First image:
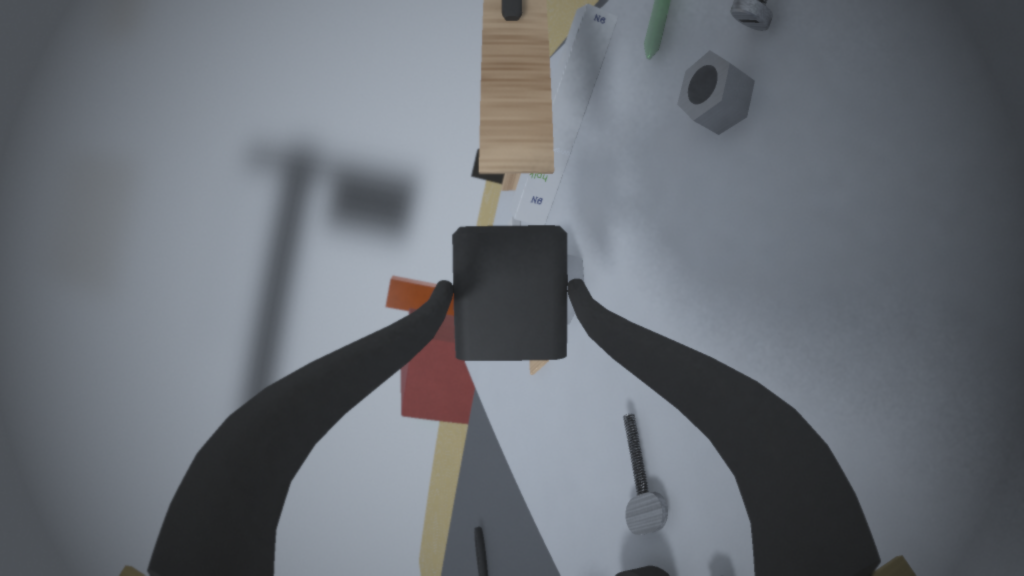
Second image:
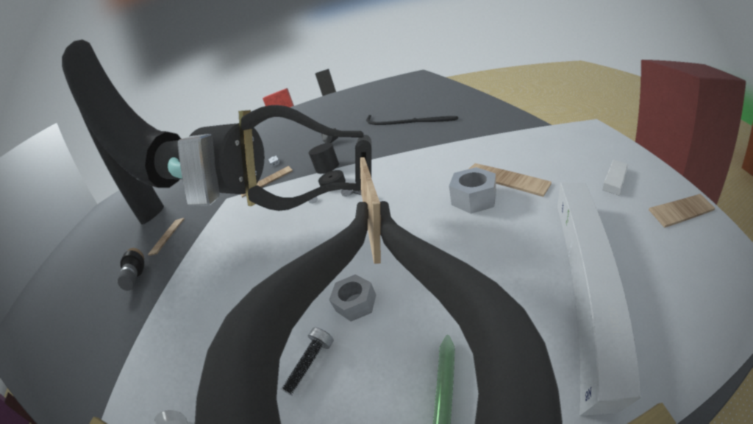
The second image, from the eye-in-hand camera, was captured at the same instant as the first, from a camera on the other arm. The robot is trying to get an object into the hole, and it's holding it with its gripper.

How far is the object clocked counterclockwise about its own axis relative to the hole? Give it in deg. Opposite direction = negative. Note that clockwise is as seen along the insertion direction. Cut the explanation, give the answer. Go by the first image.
1
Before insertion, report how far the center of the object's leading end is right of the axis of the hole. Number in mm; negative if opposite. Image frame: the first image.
0.2
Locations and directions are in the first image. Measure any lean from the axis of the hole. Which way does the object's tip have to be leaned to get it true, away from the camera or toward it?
Away
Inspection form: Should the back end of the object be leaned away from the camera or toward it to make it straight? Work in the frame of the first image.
The back end should be leaned 5° toward the camera.
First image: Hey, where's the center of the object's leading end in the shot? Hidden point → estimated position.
[516, 172]
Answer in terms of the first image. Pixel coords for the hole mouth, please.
[516, 226]
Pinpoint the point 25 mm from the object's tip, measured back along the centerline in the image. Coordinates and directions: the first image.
[516, 105]
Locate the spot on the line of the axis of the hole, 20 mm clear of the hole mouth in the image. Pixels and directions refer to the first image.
[516, 166]
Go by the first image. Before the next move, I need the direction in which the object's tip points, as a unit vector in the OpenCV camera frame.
[0.01, 1.00, 0.01]
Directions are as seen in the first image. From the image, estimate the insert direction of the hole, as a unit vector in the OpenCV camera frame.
[0.01, 1.00, 0.09]
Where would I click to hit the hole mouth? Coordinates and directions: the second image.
[363, 169]
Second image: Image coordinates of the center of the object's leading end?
[362, 176]
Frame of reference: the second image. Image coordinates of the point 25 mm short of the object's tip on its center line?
[365, 186]
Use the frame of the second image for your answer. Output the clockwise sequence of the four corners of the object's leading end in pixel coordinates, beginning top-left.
[360, 157], [364, 157], [365, 193], [361, 194]
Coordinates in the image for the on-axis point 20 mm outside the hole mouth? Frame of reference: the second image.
[362, 176]
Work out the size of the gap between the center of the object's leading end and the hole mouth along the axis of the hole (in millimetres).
17.9 mm
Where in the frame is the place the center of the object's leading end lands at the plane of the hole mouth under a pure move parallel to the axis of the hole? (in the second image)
[363, 170]
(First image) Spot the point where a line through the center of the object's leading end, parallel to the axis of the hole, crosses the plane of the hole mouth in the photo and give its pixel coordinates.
[517, 226]
